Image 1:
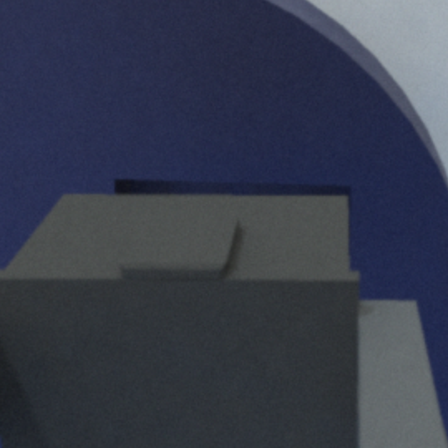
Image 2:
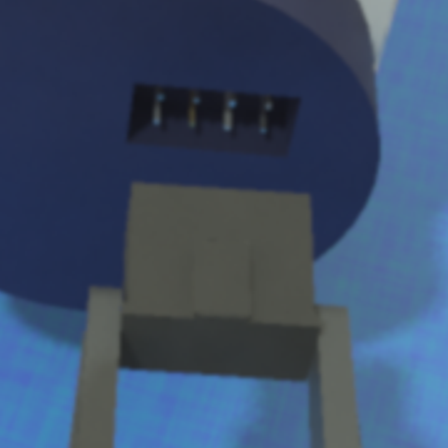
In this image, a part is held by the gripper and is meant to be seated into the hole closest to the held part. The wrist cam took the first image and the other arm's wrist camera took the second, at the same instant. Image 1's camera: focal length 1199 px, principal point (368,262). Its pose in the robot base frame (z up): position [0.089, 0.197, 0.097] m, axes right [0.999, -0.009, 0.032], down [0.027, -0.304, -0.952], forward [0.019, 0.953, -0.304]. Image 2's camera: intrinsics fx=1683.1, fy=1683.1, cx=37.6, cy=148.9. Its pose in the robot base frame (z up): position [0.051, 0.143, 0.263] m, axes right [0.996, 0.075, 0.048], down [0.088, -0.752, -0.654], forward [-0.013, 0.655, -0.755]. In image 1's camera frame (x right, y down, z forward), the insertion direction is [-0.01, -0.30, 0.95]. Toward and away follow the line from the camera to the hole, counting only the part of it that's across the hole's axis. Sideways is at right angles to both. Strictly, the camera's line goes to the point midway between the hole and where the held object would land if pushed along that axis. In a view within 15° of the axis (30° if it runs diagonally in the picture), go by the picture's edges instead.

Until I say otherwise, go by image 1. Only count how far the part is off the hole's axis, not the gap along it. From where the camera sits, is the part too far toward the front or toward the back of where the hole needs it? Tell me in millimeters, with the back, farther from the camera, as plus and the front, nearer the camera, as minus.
-5.0 mm

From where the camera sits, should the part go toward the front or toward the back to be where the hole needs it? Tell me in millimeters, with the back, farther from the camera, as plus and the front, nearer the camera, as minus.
+5.0 mm

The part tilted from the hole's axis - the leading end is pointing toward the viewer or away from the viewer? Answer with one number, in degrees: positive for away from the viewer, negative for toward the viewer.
-1

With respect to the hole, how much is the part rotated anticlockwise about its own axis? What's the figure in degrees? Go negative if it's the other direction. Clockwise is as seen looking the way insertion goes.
1

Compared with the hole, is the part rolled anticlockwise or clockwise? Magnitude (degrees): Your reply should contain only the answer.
Anticlockwise, 1°

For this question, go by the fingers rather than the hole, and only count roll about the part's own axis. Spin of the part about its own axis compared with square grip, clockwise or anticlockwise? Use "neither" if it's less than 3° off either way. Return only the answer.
neither

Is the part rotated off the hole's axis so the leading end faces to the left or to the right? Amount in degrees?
Left, 1°
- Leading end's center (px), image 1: (208,265)
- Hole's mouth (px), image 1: (233,244)
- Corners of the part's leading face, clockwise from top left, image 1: (64,193), (347,195), (346,334), (74,333)
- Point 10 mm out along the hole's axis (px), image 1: (224,270)
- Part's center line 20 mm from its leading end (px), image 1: (183,347)
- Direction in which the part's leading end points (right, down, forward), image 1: [-0.02, -0.33, 0.94]
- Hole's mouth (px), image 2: (211,121)
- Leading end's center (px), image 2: (215,216)
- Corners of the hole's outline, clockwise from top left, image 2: (133,82), (301,97), (287,157), (125,143)
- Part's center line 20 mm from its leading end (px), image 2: (215,324)
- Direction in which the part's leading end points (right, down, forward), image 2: [0.06, -0.77, 0.63]
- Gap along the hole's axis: 24.7 mm
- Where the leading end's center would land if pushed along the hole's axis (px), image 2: (216,99)
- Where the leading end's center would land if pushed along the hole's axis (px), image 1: (233,201)

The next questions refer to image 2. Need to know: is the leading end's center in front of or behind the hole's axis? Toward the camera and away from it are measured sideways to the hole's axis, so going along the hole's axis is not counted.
In front
